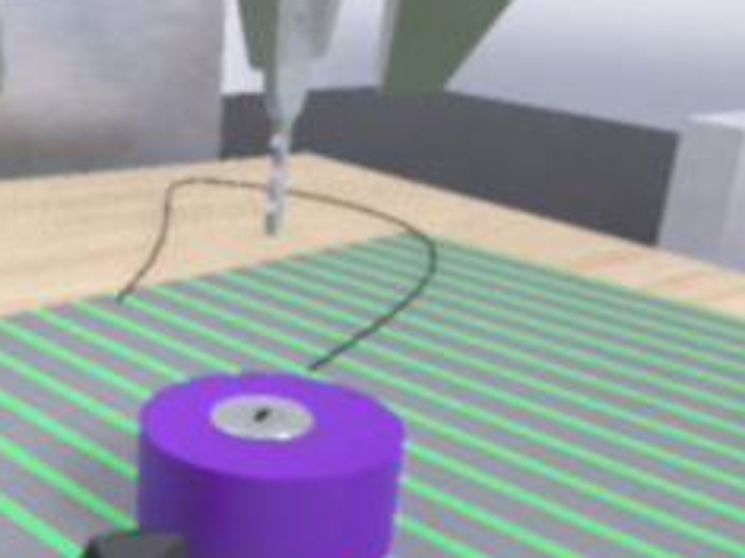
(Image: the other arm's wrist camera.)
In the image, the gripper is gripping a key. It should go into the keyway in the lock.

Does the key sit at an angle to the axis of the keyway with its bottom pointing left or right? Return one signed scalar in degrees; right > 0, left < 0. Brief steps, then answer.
Bottom at (271, 236)
30 mm back along its center line: (285, 93)
If it were straight, that would be at (281, 93)
The difference has a component of 3.7 px right
At about 4.79 px/mm, that's 3.7 / 4.79 = 0.8 mm
Its upper end leans asin(0.8 / 30) = 2° that way, so its bottom points left
Final answer: -2

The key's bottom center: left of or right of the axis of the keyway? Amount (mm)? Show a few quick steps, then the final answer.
Bottom at (271, 236), keyway at (261, 415)
Gap along the axis ≈ 43.2 mm
Pushed straight in, it lands at (258, 417)
Its miss has a component of 2.6 px left
Scale that way ≈ 4.27 px/mm
Offset = 2.6 / 4.27 = 0.6 mm
Final answer: left, 0.6 mm

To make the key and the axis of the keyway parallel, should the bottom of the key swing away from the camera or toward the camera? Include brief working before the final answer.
If it were straight, the key would be seen about 76° from end-on
It's seen about 85° from end-on
Its upper end leans 85 - 76 = 9° away from the camera, so its bottom points toward the camera
Final answer: away

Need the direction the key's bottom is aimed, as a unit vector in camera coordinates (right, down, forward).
[-0.08, 0.96, 0.27]
